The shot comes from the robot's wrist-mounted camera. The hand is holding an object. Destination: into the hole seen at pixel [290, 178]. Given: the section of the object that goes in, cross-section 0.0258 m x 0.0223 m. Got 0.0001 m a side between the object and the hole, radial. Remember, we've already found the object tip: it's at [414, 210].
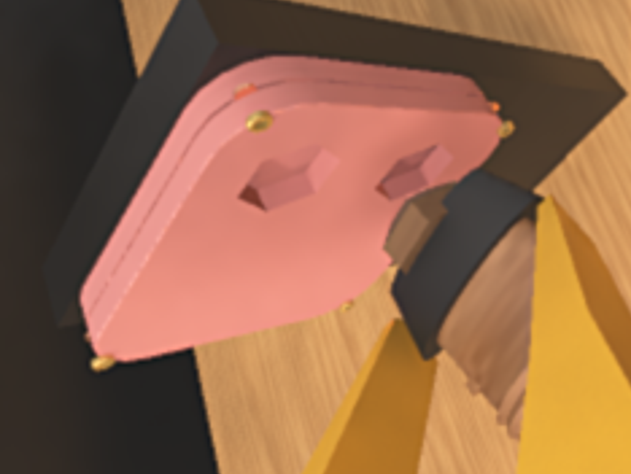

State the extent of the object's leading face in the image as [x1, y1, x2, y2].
[392, 189, 435, 232]
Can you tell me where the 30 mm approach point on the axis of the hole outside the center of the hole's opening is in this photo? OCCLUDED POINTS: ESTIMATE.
[341, 283]
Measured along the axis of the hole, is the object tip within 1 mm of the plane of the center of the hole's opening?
no
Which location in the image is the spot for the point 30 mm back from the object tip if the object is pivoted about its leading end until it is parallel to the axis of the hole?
[478, 321]
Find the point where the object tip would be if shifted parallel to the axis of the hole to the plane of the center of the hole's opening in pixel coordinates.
[373, 140]
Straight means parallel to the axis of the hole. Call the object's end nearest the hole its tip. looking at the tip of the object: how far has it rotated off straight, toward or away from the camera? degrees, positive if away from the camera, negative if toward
+6°
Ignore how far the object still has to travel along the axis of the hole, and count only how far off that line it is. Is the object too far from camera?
Yes
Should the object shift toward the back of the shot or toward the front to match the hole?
Toward the front
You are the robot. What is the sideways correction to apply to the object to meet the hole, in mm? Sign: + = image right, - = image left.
-22.0 mm
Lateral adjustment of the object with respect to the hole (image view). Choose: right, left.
Left
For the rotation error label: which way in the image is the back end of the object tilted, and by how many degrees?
Right, 12°
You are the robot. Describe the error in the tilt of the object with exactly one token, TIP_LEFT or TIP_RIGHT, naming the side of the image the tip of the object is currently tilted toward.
TIP_LEFT
